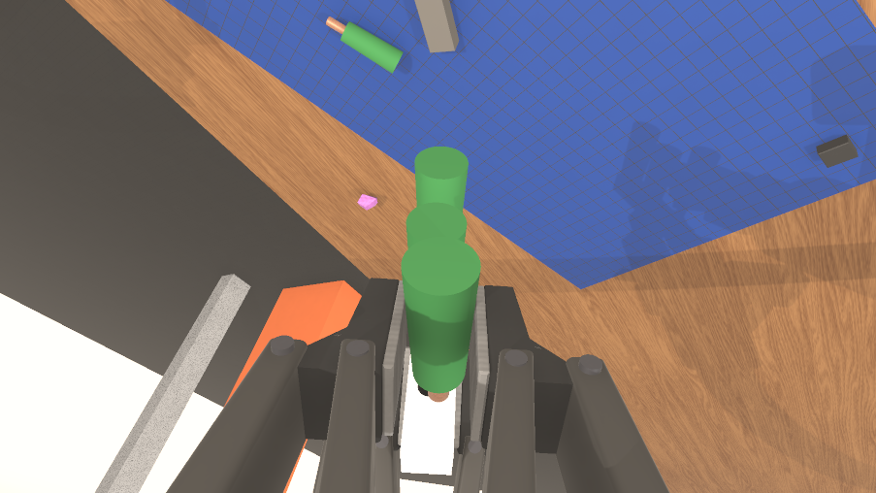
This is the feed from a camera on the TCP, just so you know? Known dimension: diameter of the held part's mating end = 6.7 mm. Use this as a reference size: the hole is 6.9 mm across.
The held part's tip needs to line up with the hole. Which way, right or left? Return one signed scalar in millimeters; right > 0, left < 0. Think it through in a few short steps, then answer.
Tip at [438, 393], hole at [428, 386]
Gap along the axis ≈ 4.7 mm
Pushed straight in, it lands at [438, 401]
Its miss has a component of 10.4 px right
Scale that way ≈ 3.1 px/mm
Offset = 10.4 / 3.1 = 3.4 mm
=> -3.4
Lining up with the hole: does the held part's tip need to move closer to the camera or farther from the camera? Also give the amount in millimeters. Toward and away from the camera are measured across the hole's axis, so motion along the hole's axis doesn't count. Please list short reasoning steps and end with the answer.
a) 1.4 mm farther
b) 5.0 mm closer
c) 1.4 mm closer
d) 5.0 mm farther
Tip at [438, 393], hole at [428, 386]
Gap along the axis ≈ 4.7 mm
Pushed straight in, it lands at [438, 401]
Its miss has a component of 14.1 px closer to the camera
Scale that way ≈ 2.82 px/mm
Offset = 14.1 / 2.82 = 5.0 mm
=> d
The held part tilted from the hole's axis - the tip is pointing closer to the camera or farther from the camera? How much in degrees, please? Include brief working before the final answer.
If it were straight, the held part would be seen about 28° from end-on
It's seen about 29° from end-on
Its tail end leans 29 - 28 = 1° farther from the camera, so its tip points closer to the camera
=> 1 degree closer
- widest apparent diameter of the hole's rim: 21 px
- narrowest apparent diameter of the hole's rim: 19 px
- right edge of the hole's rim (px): [438, 386]
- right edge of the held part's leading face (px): [447, 394]
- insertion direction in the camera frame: [-0.04, 0.67, 0.74]
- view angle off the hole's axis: 29 degrees
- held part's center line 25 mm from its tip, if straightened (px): [440, 350]
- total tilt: 1 degree
